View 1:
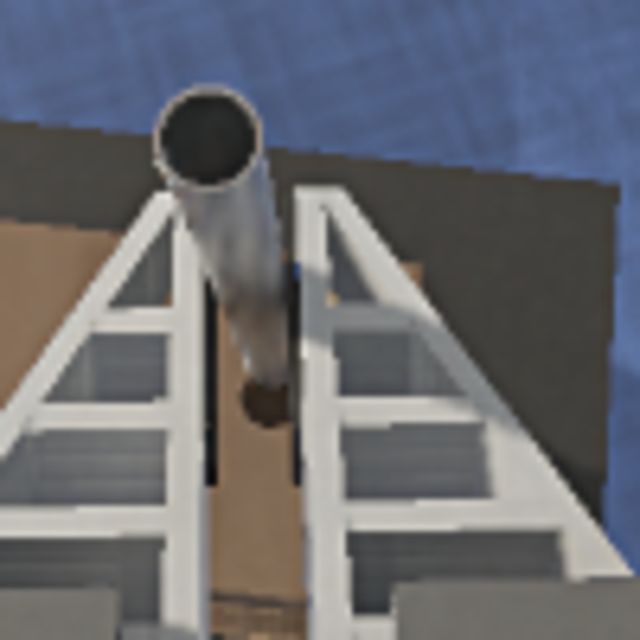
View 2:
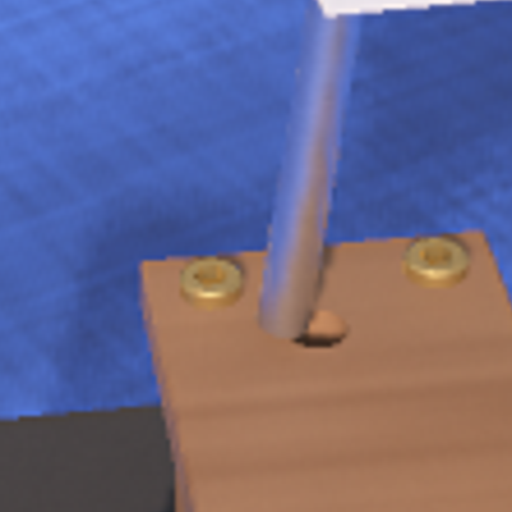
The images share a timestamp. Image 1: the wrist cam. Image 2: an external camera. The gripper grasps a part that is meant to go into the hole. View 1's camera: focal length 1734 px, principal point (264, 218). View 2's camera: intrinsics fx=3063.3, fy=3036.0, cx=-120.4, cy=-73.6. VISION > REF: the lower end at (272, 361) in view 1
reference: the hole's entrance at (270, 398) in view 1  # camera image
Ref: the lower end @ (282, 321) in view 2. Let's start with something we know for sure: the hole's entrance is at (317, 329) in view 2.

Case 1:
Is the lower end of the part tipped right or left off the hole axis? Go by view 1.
right

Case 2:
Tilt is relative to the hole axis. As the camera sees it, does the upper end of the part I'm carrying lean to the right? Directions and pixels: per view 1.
No

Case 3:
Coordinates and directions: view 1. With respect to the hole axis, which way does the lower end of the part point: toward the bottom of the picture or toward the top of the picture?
up

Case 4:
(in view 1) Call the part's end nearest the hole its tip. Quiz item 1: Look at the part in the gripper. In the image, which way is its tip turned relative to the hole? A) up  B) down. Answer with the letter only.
A

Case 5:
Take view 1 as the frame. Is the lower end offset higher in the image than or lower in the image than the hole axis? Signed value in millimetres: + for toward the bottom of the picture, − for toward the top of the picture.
-3

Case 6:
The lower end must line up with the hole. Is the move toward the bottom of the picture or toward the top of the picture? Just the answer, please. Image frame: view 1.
down

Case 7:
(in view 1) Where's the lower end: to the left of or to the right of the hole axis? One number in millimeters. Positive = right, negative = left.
0

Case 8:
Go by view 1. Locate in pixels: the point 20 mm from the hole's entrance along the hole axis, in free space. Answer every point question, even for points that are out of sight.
(272, 338)

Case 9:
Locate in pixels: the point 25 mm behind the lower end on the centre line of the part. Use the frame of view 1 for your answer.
(260, 321)

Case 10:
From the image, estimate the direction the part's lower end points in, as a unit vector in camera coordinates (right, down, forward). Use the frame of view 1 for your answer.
[0.04, 0.19, 0.98]

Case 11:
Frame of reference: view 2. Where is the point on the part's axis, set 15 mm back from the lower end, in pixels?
(306, 178)

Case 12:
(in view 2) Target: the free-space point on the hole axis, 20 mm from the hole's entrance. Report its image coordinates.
(316, 134)

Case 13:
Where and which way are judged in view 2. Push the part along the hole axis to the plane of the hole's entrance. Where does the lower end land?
(283, 333)

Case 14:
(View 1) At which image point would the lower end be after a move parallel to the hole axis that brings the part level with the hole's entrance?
(272, 365)
